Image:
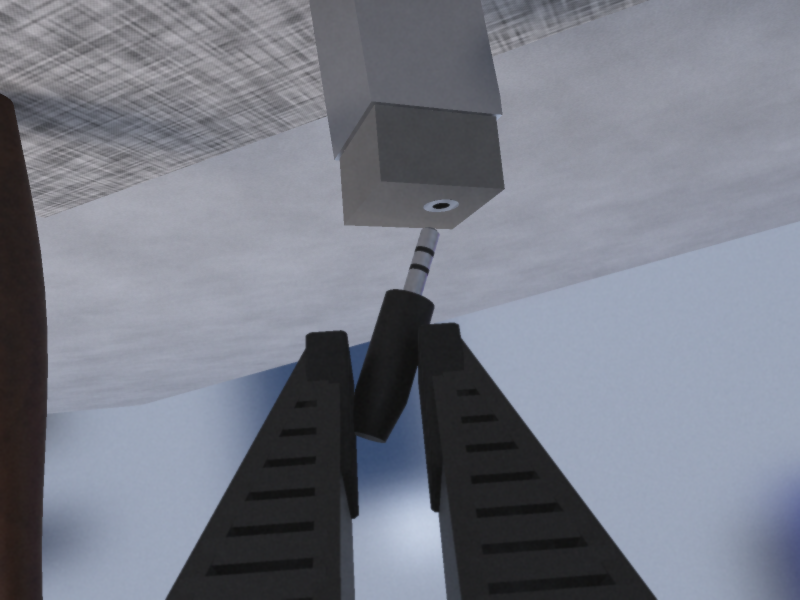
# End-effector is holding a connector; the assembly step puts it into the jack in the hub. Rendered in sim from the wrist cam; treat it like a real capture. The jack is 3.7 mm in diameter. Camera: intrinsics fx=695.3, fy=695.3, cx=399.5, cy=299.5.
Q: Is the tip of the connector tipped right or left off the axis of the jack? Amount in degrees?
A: 20.0 degrees right
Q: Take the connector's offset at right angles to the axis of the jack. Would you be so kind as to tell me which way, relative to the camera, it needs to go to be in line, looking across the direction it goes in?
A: Away from the camera
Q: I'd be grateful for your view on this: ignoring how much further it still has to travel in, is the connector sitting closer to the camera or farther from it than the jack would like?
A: closer
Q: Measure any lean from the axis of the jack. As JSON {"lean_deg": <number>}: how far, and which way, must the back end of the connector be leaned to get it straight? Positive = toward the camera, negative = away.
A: {"lean_deg": -9.5}
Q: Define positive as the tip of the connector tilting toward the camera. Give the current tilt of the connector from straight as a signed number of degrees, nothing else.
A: -9.5
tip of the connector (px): (431, 230)
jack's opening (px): (441, 205)
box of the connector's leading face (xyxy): [424, 227, 437, 233]
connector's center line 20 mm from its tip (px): (400, 331)
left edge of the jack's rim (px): (432, 206)
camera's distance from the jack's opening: 15.0 cm
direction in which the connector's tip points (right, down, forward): [0.28, -0.90, 0.32]
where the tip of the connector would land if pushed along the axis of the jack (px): (425, 169)
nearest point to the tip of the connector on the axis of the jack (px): (446, 259)
